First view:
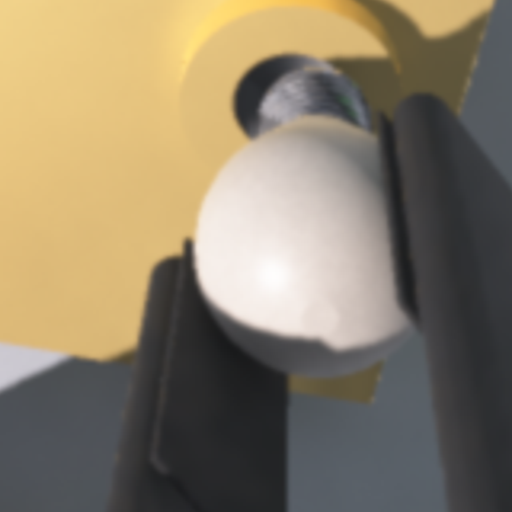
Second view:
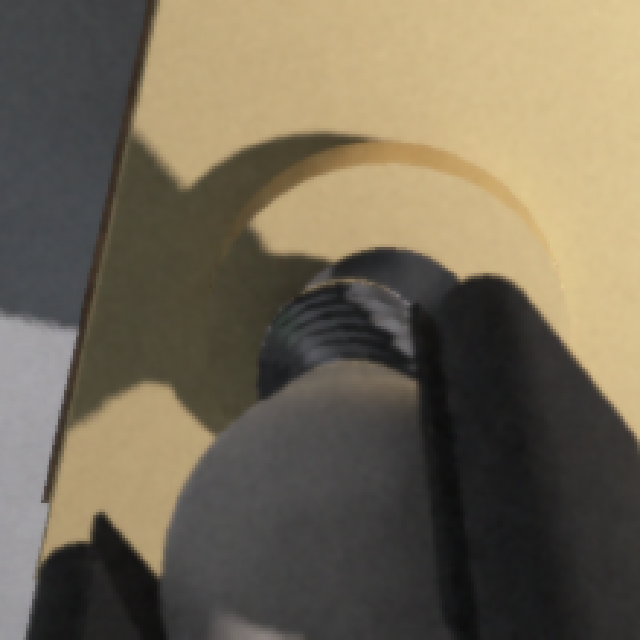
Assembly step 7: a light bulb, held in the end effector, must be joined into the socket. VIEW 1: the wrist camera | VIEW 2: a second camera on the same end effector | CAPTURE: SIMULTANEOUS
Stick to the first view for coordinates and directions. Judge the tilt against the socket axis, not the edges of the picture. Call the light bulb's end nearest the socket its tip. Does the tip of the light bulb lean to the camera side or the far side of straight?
It leans to the far side, by 6°.
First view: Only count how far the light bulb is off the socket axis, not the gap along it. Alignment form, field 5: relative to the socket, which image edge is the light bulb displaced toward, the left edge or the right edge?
Right edge
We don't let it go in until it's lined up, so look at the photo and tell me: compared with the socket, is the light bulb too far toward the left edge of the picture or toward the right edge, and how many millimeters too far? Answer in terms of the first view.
Toward the right edge, 3 mm
